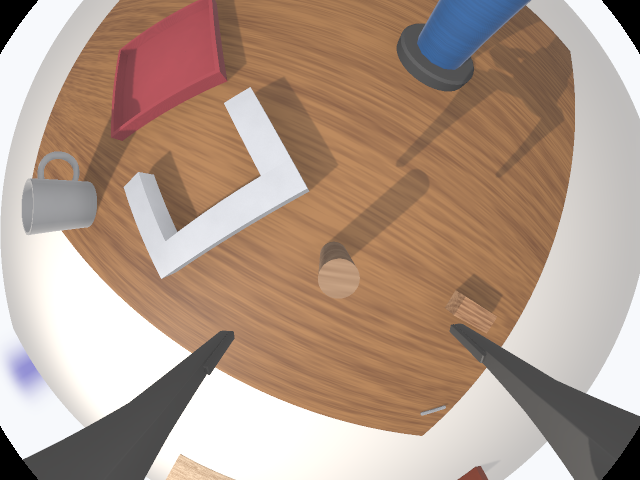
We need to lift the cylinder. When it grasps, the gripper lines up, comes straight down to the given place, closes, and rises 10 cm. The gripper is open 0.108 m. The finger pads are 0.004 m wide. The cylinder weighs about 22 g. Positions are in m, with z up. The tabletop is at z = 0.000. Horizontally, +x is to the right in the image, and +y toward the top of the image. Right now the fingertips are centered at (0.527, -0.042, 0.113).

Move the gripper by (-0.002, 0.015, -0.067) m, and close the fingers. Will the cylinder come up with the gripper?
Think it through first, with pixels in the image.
Open fingertips: (262, 270) and (406, 268)
Their height above the table: 0.046 m
Way in: clear.
The fingers overlap it by 0.031 m from their tips.
Width at the pads: 0.024 m
Once gripped, the pads press on it about 5° from head-on.
Weight: about 22 g
Center of mass: (335, 264), 0.003 m horizontally from the middle of where it's gripped
The pads can hold that.
Answer: Yes

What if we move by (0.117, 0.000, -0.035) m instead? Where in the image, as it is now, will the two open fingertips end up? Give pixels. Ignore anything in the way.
(435, 304) and (535, 288)

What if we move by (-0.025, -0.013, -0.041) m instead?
(224, 318) and (383, 320)

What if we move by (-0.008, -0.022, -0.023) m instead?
(240, 344) and (415, 342)

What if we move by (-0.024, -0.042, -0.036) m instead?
(229, 355) and (382, 358)
